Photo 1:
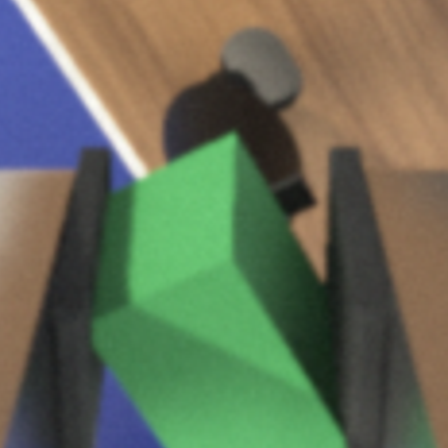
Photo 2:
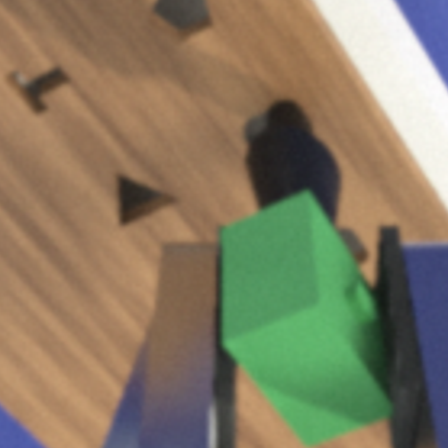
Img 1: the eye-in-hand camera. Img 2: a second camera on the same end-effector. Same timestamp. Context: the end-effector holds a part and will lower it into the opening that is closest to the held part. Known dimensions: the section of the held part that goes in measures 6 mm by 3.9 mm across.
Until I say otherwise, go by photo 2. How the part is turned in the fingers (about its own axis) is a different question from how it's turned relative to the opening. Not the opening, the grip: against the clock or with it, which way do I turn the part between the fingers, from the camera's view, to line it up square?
with
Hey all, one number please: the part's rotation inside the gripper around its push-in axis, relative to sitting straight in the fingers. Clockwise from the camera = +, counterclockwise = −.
-29°
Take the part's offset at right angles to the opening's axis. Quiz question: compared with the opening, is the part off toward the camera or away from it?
Toward it
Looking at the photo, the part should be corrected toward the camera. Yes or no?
No
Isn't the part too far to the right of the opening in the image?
Yes
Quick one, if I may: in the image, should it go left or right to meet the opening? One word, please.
left
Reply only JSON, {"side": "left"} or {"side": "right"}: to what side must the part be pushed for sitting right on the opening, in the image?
{"side": "left"}
